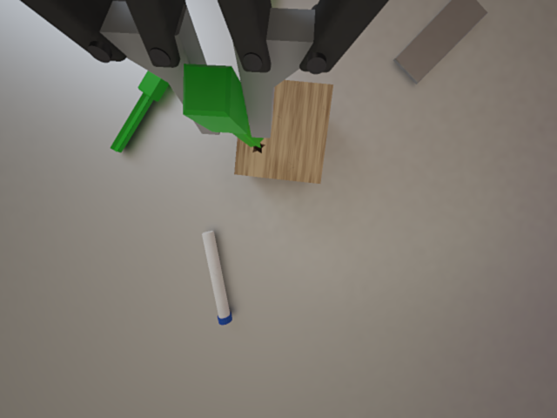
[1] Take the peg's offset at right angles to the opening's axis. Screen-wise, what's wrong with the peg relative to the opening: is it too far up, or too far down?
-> It's too far up on the screen.
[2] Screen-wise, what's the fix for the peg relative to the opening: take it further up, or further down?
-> Take it further down on the screen.
